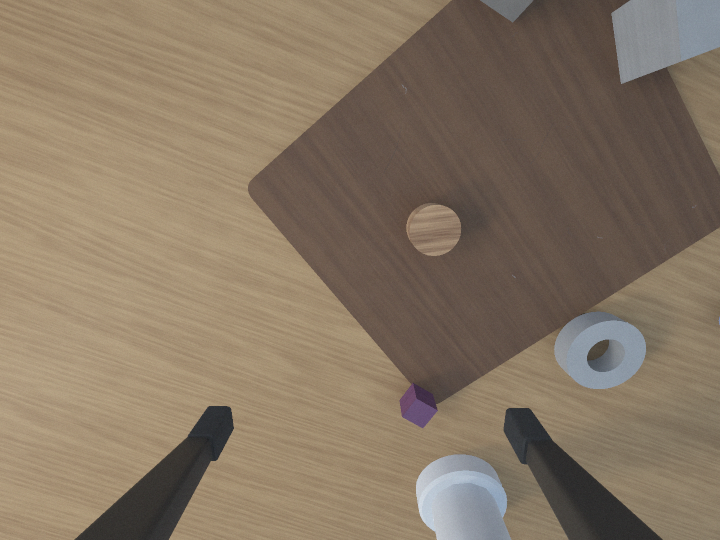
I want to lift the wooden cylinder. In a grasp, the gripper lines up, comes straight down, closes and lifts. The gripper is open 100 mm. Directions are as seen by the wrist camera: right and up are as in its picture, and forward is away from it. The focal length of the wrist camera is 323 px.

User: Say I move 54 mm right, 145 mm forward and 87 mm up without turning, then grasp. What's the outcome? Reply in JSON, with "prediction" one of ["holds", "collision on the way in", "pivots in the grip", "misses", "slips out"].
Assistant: {"prediction": "holds"}

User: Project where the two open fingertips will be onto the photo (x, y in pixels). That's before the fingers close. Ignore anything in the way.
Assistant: (368, 231) and (491, 230)

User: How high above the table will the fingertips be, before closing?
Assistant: 9 mm
